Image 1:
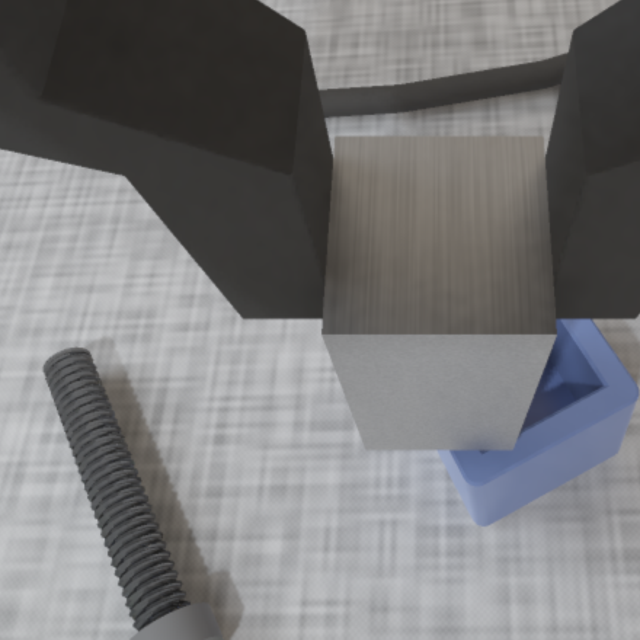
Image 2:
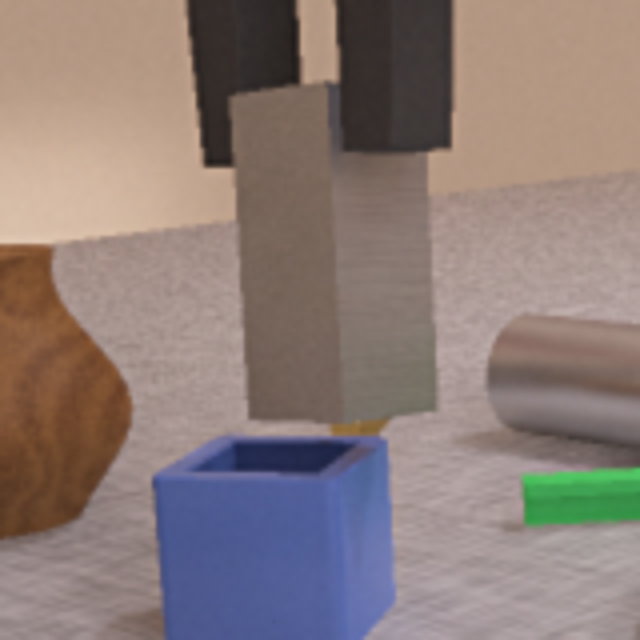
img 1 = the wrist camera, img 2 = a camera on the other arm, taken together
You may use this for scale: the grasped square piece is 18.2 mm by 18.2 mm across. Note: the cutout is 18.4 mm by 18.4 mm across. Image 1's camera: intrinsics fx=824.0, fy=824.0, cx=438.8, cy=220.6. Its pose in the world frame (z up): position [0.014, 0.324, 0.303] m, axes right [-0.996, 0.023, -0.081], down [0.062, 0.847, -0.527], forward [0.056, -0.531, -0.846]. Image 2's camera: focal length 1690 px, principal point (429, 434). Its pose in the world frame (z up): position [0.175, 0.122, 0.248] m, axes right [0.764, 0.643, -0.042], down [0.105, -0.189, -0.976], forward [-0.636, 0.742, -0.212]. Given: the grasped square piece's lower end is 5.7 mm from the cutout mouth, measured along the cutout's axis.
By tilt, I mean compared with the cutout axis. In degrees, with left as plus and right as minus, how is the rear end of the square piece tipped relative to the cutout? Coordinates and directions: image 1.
-4°
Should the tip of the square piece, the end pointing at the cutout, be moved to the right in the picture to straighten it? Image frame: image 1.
Yes
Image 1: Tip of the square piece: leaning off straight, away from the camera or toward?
Away
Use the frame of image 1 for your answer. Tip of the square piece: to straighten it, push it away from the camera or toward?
Toward
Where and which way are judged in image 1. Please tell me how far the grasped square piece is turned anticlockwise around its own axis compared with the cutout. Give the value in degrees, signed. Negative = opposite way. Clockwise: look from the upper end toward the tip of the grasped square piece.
-27
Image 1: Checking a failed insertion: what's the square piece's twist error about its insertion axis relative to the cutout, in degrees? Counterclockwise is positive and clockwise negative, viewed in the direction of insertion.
-27°
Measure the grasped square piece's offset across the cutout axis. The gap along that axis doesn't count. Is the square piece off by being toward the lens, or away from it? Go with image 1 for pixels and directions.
Toward the lens, 3.9 mm.
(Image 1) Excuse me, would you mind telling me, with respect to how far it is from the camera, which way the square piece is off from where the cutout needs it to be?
Too near the camera
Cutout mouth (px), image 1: (509, 359)
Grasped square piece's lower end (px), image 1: (439, 378)
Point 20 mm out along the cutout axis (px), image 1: (508, 293)
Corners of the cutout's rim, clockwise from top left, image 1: (420, 335), (533, 278), (604, 384), (483, 450)
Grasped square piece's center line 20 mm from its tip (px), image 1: (439, 325)
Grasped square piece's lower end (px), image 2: (343, 415)
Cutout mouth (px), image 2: (273, 455)
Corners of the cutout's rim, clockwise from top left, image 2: (185, 470), (234, 440), (357, 441), (316, 472)
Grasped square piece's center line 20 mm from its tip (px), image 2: (336, 267)
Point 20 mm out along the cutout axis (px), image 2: (264, 311)
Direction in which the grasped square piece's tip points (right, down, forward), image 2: [0.05, 0.99, 0.10]
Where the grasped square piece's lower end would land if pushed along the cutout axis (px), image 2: (346, 456)
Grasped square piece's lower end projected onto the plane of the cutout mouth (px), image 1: (442, 394)
